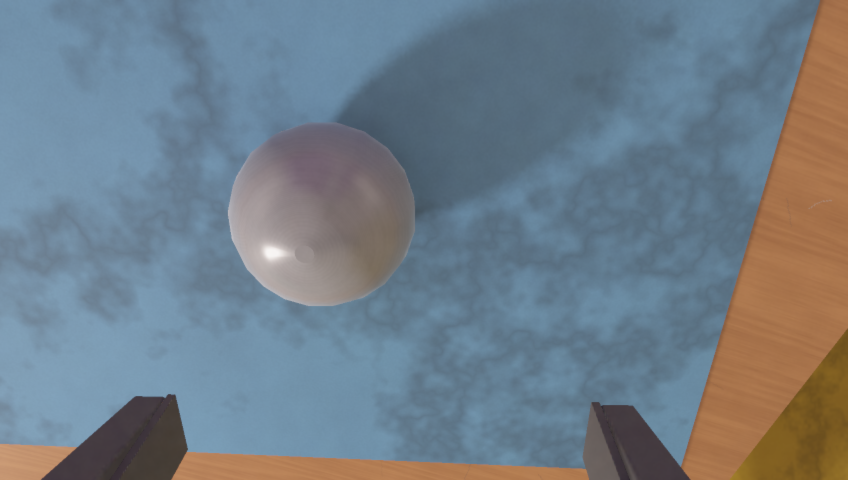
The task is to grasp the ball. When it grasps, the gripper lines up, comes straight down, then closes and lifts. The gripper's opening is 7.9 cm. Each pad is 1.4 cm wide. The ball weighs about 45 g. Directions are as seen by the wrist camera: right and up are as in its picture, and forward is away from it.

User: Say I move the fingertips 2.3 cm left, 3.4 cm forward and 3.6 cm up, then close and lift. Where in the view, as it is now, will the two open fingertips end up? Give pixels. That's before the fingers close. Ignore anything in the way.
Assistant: [153, 240] and [458, 244]

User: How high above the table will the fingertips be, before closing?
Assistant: 4.6 cm

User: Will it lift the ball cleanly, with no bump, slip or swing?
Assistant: No

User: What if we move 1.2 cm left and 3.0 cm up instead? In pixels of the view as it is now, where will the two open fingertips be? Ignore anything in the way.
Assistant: [121, 269] and [523, 275]

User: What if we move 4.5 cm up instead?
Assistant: [182, 195] and [586, 199]

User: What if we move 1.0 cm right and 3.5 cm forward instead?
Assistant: [279, 379] and [584, 384]
